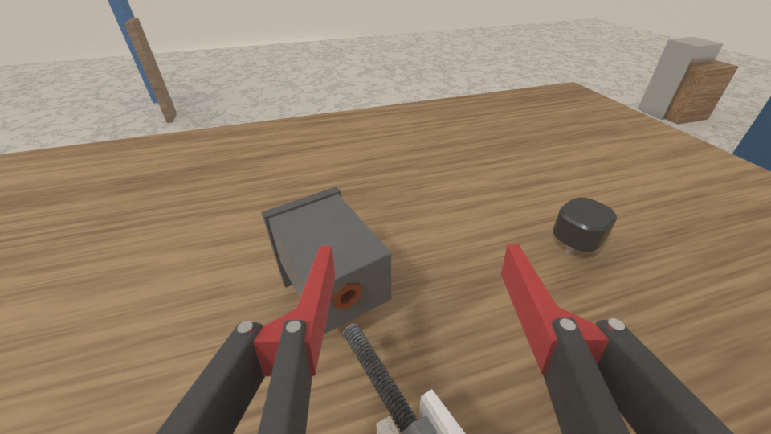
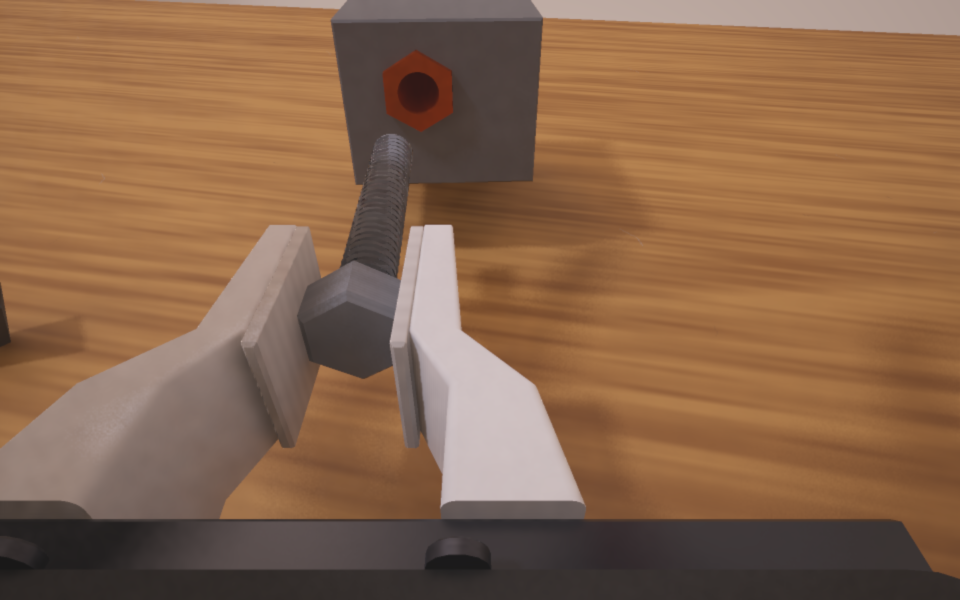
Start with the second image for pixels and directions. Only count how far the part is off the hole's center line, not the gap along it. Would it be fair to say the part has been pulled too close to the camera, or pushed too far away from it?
pushed
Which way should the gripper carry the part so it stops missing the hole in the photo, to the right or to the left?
It should carry it to the right.
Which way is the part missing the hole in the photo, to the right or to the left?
It's missing it to the left.
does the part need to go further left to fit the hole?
no
